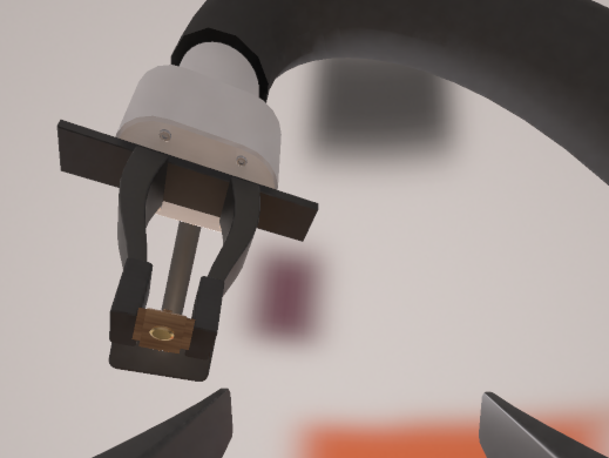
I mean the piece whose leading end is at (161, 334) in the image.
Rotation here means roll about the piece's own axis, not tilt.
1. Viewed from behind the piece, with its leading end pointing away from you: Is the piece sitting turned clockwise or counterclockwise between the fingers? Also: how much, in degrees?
0°
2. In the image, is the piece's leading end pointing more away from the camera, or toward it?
Toward
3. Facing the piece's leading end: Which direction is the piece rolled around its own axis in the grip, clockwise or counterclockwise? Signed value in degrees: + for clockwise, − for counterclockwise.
0
